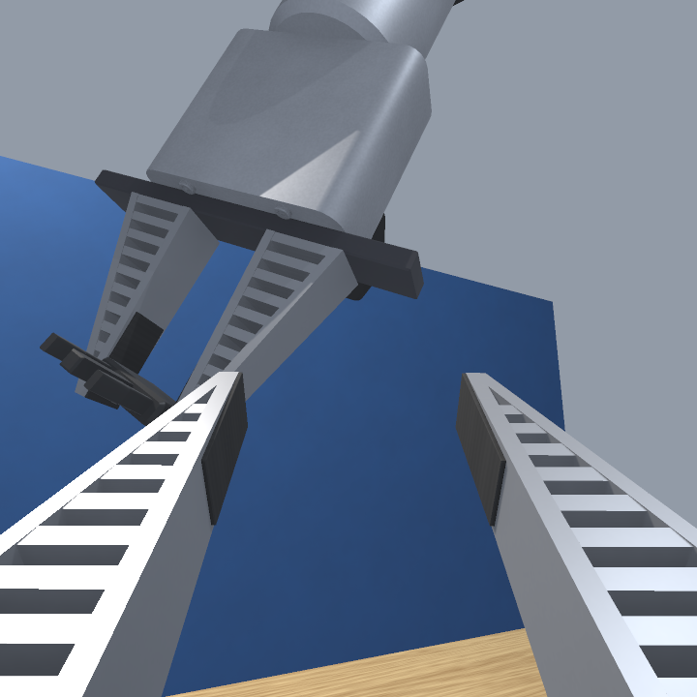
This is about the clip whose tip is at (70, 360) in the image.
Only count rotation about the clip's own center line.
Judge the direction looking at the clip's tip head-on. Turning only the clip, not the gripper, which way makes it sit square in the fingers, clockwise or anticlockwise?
Anticlockwise
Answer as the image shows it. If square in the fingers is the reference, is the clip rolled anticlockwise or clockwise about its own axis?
Clockwise
